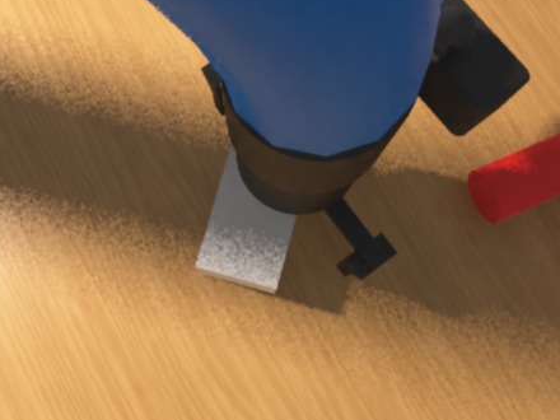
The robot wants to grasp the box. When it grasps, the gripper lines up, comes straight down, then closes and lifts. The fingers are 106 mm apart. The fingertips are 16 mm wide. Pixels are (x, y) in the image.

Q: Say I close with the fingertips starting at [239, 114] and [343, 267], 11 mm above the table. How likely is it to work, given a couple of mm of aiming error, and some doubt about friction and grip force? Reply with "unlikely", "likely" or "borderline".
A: unlikely
